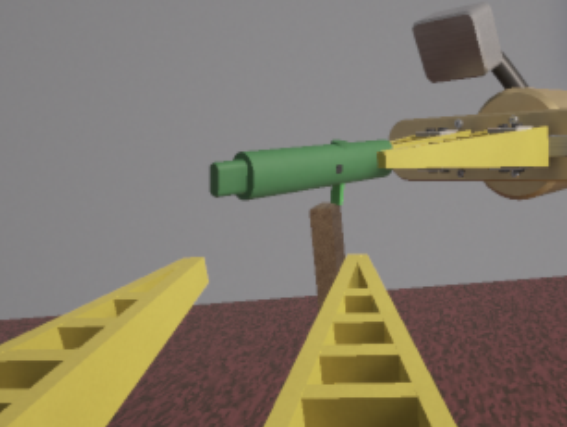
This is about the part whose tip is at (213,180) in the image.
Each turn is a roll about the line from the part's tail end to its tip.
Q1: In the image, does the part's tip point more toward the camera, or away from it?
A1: Toward
